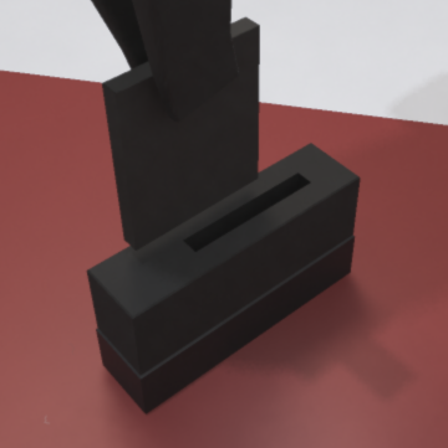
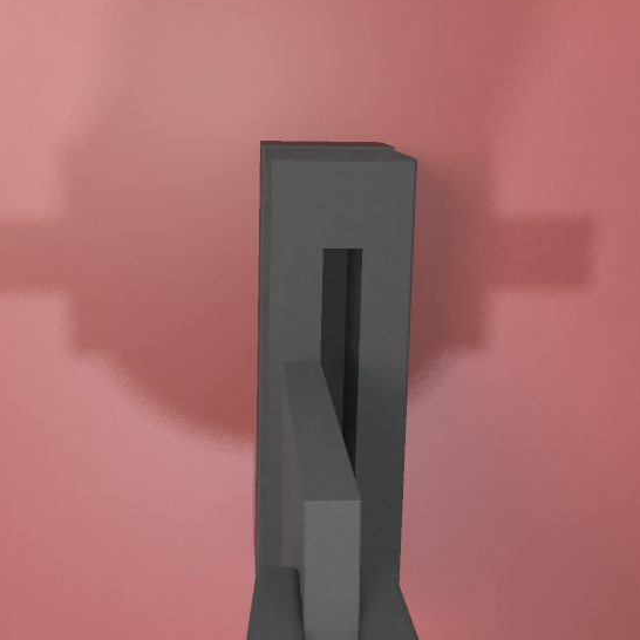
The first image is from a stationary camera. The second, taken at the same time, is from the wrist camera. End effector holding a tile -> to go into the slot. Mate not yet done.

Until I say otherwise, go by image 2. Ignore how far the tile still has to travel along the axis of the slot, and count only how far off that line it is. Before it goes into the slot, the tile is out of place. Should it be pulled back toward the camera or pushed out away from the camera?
Pulled back

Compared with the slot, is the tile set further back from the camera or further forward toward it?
Further back

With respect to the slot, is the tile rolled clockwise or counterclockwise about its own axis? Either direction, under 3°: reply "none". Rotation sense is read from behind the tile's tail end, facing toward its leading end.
none

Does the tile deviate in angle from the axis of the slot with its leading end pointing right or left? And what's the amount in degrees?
0°
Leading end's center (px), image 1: (193,208)
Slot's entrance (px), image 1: (249,210)
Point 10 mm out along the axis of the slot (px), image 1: (249,188)
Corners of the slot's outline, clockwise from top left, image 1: (182,240), (298,172), (311,182), (195,252)
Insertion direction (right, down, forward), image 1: [0.00, 0.74, 0.67]
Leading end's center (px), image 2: (300,503)
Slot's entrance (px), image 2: (338,391)
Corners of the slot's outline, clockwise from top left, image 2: (323,248), (362,248), (353,526), (316,526)
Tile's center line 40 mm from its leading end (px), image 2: (317,619)
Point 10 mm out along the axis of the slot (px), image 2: (344,408)
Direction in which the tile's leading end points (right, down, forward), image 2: [-0.02, -0.20, 0.98]
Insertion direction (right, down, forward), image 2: [-0.02, -0.20, 0.98]
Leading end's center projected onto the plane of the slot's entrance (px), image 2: (298,487)
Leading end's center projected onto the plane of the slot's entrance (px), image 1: (194,224)
